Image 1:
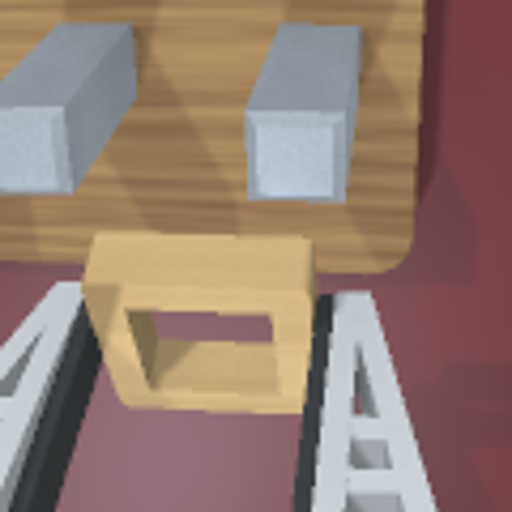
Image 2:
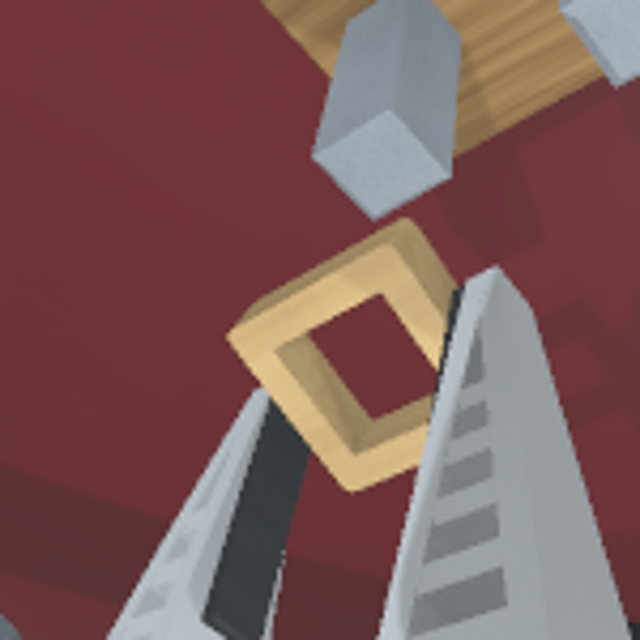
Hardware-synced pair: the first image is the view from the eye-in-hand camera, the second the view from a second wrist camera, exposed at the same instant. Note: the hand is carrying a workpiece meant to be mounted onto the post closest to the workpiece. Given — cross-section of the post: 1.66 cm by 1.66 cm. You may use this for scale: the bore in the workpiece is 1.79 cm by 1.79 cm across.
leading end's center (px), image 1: (214, 302)
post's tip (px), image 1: (294, 162)
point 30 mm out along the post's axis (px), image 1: (271, 253)
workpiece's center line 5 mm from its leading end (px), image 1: (209, 333)
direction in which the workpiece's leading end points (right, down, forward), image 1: [0.01, -0.78, 0.62]
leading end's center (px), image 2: (385, 345)
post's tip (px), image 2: (380, 174)
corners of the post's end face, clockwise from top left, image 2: (326, 166), (386, 130), (433, 182), (374, 215)
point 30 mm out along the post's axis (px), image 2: (361, 301)
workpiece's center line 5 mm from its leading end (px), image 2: (374, 365)
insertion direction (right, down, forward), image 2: [-0.06, -0.71, 0.70]
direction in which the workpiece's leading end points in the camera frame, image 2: [0.12, -0.47, 0.87]
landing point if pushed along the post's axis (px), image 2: (408, 155)
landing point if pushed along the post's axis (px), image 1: (257, 163)

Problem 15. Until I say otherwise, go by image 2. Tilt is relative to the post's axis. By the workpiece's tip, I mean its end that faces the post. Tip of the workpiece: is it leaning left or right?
Right.

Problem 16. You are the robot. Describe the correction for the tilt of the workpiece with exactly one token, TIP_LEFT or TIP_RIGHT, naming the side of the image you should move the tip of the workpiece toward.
TIP_LEFT

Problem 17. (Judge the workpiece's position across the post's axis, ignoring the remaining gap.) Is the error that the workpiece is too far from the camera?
No

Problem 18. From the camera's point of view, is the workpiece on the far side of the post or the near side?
The near side

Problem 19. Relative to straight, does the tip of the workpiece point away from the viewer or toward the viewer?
away

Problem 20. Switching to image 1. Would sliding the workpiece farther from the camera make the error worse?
Yes

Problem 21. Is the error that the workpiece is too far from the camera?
Yes

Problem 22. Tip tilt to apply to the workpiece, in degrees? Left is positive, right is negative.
-6°

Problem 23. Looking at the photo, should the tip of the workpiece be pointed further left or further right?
It should be pointed further right.
